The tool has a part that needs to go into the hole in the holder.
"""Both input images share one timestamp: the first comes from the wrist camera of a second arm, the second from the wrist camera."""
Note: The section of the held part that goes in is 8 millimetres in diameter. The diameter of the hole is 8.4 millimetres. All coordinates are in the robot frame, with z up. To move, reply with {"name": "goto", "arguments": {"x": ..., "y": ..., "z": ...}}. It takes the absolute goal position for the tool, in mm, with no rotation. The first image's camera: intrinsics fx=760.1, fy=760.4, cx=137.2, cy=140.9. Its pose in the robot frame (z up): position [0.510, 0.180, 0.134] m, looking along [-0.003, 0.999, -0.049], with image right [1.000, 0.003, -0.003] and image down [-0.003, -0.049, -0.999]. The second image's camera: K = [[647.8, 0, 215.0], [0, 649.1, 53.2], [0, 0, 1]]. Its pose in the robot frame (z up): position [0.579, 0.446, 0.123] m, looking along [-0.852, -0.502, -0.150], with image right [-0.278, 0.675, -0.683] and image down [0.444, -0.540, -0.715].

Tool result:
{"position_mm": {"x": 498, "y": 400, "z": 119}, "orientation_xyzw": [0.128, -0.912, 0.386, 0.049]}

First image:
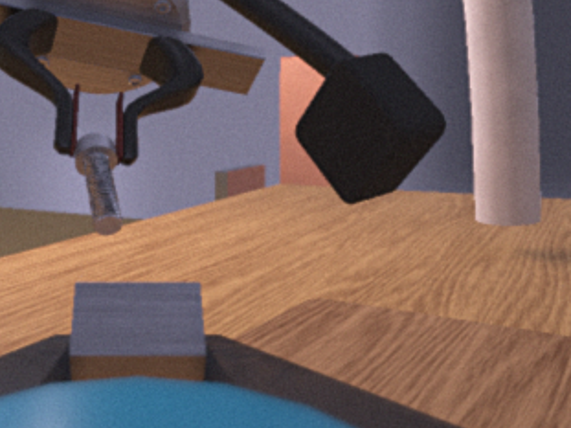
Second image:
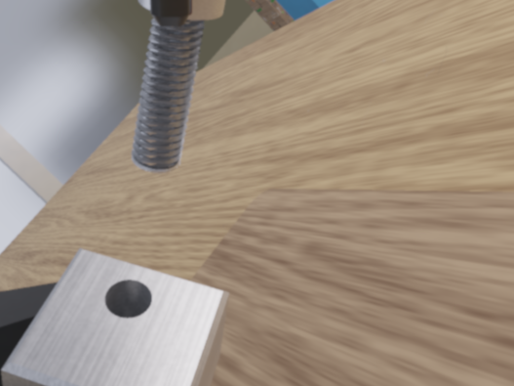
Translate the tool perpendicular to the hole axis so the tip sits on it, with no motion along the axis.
{"name": "goto", "arguments": {"x": 500, "y": 398, "z": 121}}
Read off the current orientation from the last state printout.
[0.128, -0.912, 0.386, 0.049]
